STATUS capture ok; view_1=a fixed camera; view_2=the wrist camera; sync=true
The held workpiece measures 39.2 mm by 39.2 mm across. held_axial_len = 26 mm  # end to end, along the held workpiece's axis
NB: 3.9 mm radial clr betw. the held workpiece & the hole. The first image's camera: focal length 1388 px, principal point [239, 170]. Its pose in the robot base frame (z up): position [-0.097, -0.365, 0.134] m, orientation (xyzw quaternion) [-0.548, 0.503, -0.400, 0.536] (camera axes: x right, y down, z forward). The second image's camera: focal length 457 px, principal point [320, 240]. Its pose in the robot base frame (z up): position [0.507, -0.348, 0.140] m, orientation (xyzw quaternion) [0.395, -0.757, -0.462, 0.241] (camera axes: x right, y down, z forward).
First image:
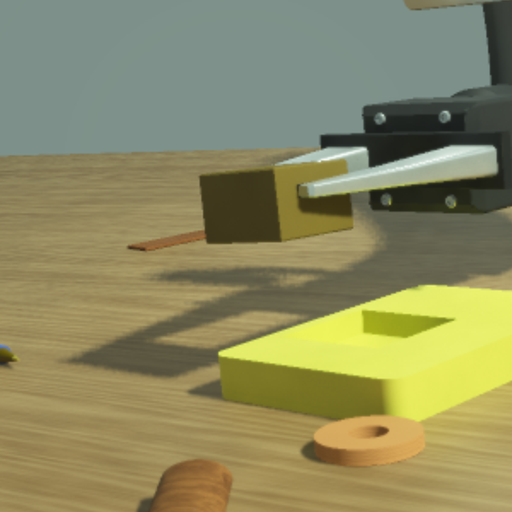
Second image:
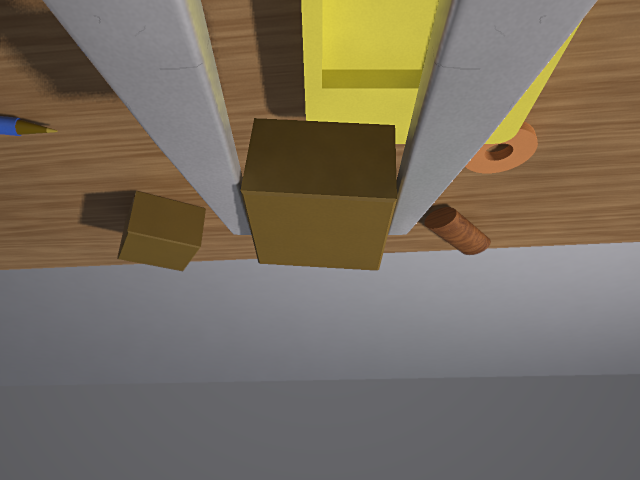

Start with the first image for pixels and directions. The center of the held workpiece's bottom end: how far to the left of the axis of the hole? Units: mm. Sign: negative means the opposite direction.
29.9

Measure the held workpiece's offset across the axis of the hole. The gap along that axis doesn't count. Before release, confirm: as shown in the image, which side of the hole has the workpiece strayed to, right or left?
Left
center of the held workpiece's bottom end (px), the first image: [280, 236]
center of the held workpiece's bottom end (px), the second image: [323, 165]
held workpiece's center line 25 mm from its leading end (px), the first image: [273, 170]
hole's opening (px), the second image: [396, 32]
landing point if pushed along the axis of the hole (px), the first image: [289, 334]
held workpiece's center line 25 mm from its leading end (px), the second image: [318, 232]
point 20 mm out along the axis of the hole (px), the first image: [364, 275]
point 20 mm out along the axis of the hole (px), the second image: [402, 78]
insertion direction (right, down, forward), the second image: [0.00, -0.89, 0.46]

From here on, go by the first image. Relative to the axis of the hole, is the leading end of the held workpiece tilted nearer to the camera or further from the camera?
nearer

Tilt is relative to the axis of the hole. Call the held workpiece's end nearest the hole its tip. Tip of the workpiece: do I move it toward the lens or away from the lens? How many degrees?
Away from the lens, 5°
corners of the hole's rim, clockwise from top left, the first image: [280, 336], [361, 309], [458, 318], [378, 348]
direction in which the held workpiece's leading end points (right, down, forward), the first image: [0.11, 0.99, 0.02]
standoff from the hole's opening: 37.2 mm
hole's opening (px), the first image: [369, 327]

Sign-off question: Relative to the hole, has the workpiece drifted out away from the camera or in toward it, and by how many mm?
Out away from the camera, 1.5 mm

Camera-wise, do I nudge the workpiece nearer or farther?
nearer
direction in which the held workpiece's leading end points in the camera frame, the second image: [0.06, -0.86, 0.51]
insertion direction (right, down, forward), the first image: [0.10, 0.99, 0.11]
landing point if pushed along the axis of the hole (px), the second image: [323, 79]

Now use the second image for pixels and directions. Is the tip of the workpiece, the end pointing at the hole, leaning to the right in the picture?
Yes
